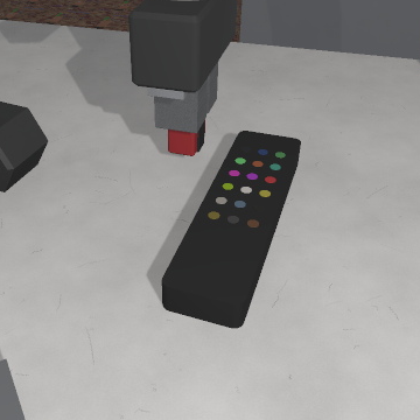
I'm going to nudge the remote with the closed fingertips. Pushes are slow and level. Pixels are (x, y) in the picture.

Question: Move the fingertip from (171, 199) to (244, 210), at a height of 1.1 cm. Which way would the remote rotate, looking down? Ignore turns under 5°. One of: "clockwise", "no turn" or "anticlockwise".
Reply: no turn
